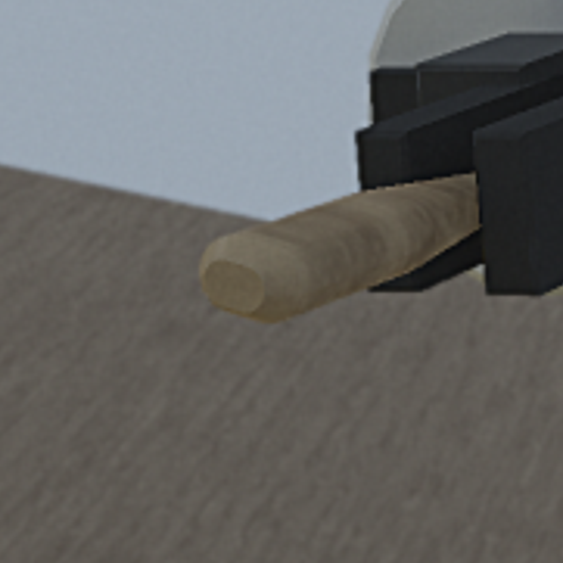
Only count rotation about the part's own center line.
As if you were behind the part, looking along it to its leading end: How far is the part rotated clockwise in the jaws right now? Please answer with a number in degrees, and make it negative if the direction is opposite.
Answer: -14
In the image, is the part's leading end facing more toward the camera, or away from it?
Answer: Toward
